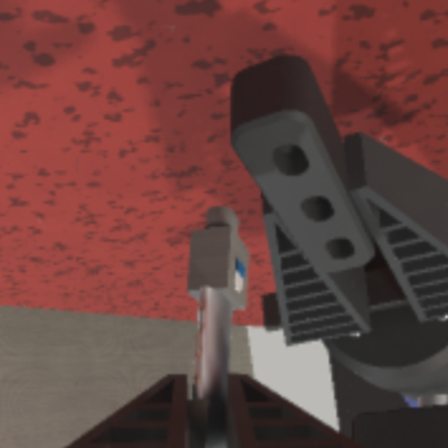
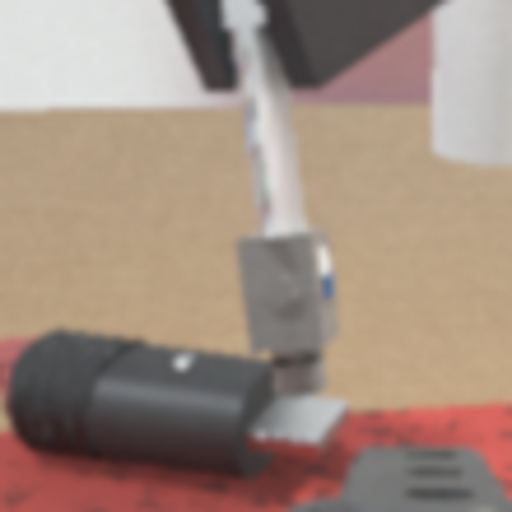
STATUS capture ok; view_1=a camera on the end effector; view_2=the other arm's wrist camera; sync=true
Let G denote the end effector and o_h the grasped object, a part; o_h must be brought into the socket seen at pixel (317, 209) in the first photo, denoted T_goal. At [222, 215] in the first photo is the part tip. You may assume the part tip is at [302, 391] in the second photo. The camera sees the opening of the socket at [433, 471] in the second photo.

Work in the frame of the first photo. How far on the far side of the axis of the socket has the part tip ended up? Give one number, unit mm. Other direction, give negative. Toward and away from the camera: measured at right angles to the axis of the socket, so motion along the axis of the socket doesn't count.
-10.5
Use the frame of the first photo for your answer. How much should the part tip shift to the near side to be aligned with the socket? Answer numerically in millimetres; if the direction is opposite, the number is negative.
-10.5
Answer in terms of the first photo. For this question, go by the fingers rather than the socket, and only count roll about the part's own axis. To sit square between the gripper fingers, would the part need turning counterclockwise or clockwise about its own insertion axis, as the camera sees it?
Clockwise
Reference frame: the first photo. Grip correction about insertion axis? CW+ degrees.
+22°
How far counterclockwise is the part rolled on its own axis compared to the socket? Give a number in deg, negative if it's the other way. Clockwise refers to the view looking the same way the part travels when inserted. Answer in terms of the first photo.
-6
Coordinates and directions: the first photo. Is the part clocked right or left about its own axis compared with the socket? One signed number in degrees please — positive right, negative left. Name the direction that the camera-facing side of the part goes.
6
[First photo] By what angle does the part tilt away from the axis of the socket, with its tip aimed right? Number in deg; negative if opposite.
4
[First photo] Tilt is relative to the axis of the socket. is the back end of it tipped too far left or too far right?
left
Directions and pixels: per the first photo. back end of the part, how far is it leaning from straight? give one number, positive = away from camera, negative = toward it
+8°
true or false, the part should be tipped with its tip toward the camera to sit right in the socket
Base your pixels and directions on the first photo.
false
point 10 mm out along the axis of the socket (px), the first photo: [319, 244]
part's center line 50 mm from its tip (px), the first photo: [208, 429]
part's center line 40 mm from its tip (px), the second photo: [263, 72]
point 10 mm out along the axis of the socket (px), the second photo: [435, 387]
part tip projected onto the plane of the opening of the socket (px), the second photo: [302, 454]
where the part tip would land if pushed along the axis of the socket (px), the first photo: [223, 185]
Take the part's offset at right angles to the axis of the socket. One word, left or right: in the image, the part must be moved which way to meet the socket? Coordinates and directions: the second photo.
right
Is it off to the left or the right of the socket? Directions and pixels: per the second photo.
left
